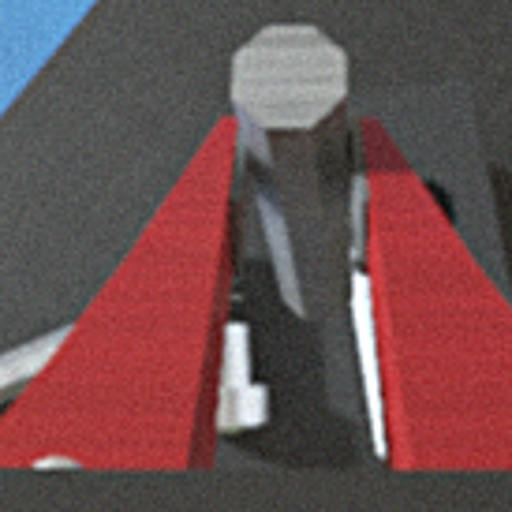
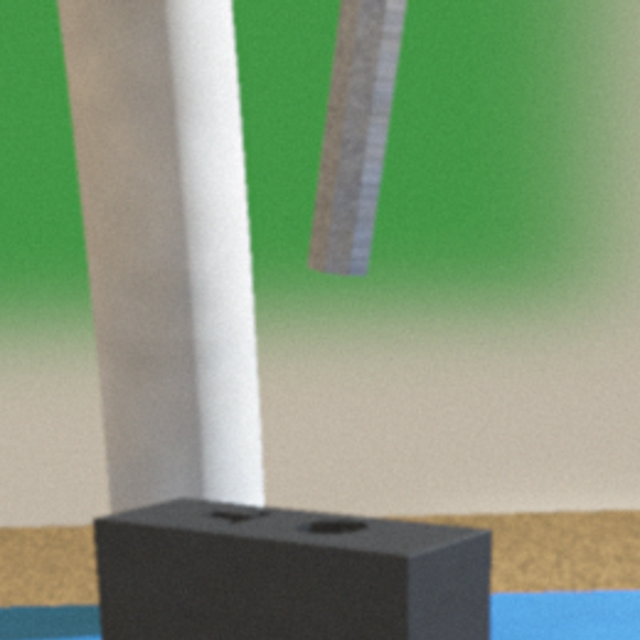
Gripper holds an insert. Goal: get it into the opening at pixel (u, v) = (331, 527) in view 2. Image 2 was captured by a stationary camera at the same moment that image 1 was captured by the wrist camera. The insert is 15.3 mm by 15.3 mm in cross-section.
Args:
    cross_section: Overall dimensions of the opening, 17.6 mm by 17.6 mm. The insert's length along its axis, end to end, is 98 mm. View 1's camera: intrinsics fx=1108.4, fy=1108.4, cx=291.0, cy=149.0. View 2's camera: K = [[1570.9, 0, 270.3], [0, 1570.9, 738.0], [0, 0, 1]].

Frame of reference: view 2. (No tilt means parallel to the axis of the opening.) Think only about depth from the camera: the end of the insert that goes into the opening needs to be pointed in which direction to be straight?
Toward the camera
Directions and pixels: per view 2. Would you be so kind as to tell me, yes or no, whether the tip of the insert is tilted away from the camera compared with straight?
Yes
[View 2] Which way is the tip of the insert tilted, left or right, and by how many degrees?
Left, 9 degrees
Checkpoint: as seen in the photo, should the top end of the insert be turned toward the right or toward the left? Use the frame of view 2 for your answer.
left
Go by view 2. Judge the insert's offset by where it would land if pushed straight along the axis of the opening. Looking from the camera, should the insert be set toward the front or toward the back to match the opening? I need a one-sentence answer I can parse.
It should be set toward the front.
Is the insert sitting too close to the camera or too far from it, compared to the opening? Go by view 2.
Too far
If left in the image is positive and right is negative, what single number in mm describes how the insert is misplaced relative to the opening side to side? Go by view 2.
-3.1 mm
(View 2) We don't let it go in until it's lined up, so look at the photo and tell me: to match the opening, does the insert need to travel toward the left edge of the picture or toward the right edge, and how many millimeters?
Toward the left edge, 3.1 mm
